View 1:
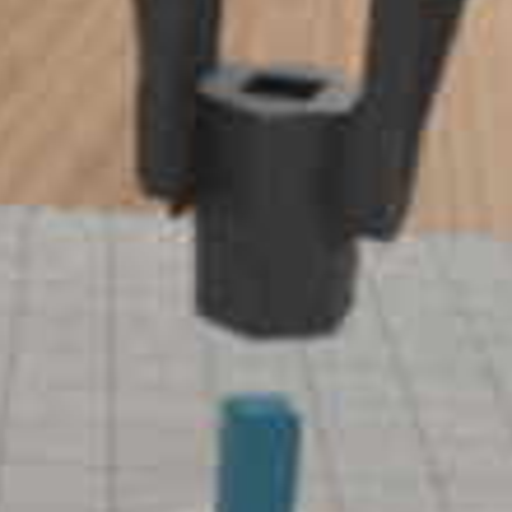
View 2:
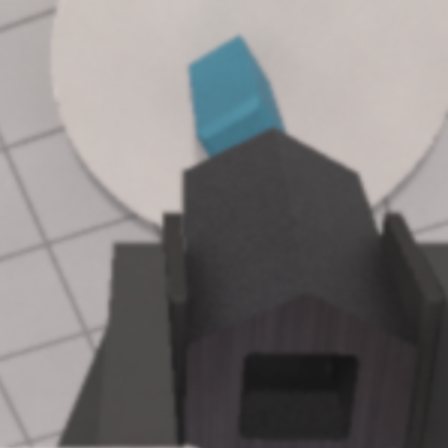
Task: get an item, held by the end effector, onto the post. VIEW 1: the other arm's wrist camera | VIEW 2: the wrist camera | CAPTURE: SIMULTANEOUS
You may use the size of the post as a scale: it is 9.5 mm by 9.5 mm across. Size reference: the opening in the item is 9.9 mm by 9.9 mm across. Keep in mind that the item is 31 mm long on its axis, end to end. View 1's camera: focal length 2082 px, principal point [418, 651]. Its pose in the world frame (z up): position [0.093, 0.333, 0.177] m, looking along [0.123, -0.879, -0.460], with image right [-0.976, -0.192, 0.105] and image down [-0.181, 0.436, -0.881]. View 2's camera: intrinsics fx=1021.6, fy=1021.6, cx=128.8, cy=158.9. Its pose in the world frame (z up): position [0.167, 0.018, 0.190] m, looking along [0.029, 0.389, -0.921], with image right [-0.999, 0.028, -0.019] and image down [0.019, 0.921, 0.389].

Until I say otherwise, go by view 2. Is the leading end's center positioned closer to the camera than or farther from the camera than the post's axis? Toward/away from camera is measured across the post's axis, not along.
Farther
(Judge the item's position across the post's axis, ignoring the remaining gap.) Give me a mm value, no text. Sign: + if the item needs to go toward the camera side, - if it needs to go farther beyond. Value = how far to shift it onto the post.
3
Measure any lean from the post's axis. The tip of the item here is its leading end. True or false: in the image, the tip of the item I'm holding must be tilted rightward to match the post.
False
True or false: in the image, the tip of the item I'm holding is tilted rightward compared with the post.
True
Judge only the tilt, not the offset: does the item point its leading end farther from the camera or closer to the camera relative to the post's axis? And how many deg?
Closer, 5 deg
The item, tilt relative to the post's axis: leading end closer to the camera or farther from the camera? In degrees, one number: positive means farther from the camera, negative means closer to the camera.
-5
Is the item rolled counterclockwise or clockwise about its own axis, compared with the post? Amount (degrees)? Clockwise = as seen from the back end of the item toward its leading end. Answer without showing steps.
Clockwise, 32 deg
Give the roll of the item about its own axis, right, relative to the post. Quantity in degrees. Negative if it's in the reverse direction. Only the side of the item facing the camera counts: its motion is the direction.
+32
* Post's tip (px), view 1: [262, 403]
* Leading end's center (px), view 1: [275, 310]
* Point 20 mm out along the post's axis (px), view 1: [273, 264]
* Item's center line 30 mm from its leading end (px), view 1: [283, 93]
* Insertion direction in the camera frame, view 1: [-0.11, 0.88, 0.46]
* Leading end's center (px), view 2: [267, 213]
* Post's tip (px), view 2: [245, 147]
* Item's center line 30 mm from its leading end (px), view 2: [296, 391]
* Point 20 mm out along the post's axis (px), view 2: [261, 217]
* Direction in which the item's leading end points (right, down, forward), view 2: [0.03, -0.48, 0.88]
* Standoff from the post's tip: 14 mm
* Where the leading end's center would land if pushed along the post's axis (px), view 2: [255, 164]
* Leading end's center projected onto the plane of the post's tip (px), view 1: [267, 410]
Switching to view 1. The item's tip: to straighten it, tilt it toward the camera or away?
Toward, by 5°.
